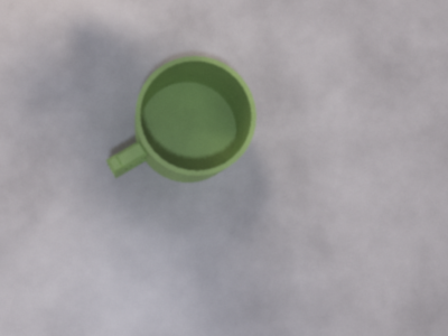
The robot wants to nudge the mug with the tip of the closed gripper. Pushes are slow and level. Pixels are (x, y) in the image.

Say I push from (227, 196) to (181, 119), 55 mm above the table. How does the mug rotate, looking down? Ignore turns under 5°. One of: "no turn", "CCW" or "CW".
no turn
